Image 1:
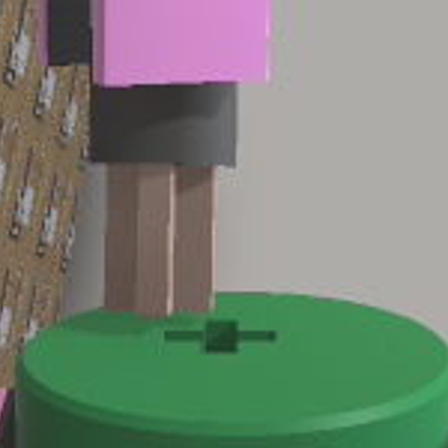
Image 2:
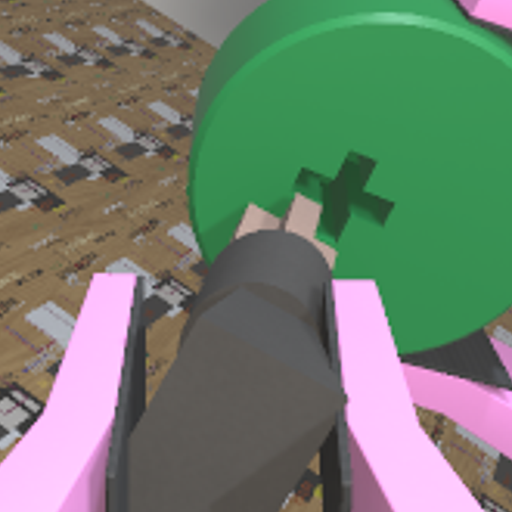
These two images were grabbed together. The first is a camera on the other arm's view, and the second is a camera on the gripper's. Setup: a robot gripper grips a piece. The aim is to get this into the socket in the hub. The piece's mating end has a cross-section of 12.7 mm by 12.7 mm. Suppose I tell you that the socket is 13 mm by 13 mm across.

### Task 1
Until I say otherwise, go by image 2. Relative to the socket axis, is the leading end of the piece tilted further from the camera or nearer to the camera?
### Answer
Further
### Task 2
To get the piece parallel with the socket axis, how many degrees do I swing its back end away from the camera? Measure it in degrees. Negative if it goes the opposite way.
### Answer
6
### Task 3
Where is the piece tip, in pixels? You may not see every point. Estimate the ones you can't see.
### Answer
(287, 237)
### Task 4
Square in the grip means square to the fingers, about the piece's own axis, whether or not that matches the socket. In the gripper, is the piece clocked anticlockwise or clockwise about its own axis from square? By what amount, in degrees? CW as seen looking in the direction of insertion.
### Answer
26° clockwise
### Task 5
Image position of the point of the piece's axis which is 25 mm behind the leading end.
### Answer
(257, 327)
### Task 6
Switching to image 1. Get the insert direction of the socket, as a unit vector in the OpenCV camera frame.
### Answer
[0.00, 0.99, 0.15]
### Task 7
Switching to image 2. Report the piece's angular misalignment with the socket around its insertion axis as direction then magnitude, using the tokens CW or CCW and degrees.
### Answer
CW 4
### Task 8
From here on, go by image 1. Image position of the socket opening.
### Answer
(219, 335)
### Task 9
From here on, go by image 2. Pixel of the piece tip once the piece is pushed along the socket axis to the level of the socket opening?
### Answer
(286, 231)
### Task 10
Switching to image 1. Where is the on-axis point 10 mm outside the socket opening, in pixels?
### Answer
(219, 250)
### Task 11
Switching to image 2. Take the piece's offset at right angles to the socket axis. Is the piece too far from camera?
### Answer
Yes
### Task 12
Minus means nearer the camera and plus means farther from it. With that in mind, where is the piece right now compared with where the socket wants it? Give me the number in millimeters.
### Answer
+4.2 mm
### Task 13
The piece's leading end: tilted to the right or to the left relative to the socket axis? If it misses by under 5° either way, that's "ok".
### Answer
Right
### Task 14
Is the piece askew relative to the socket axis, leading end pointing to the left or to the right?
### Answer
Right
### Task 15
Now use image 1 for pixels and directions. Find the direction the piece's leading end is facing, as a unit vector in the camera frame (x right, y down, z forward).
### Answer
[-0.02, 1.00, -0.03]
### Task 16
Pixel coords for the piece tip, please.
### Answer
(159, 311)
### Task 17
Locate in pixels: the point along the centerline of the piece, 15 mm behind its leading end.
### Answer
(161, 183)
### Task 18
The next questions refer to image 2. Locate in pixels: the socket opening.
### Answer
(342, 197)
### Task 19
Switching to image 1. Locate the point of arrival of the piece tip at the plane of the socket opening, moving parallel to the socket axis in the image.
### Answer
(159, 324)
